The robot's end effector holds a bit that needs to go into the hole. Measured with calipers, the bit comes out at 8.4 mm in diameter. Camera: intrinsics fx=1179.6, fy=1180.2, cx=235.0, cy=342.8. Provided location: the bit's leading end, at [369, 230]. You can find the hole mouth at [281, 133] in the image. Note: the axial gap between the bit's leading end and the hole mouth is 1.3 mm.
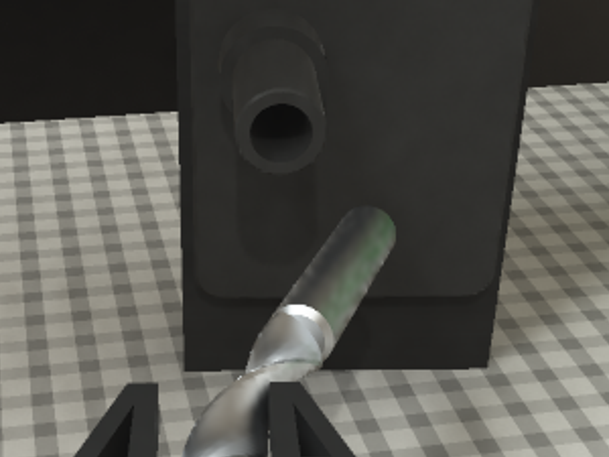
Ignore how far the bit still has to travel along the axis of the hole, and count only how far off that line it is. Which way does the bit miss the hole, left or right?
right
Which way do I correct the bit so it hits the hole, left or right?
left
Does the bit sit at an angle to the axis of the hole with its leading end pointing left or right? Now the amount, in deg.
Right, 18.8°
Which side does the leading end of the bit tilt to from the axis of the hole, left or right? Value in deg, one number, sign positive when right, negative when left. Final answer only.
18.8
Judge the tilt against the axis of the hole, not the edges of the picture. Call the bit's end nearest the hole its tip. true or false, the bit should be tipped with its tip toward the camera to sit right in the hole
true
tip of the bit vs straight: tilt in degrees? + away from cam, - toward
+9.6°
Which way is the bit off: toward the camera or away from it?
Away from the camera, 17 mm.
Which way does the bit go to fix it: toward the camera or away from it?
Toward the camera, 17 mm.
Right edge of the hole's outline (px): [312, 127]
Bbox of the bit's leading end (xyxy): [347, 209, 391, 252]
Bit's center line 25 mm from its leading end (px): [323, 300]
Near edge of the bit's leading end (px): [366, 209]
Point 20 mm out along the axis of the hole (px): [289, 195]
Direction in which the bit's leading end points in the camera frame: [0.33, -0.44, 0.84]
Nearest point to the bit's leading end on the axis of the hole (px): [281, 137]
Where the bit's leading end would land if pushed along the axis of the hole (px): [368, 226]
